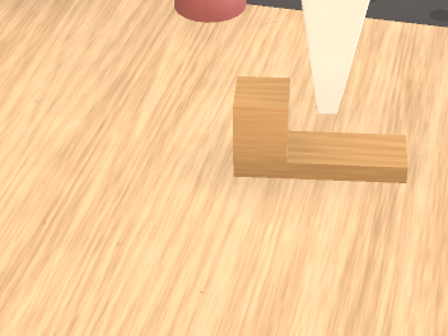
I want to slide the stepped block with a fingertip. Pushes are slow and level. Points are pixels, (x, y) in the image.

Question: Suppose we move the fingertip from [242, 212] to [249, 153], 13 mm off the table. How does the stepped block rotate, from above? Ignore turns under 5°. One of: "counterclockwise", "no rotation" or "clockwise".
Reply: clockwise
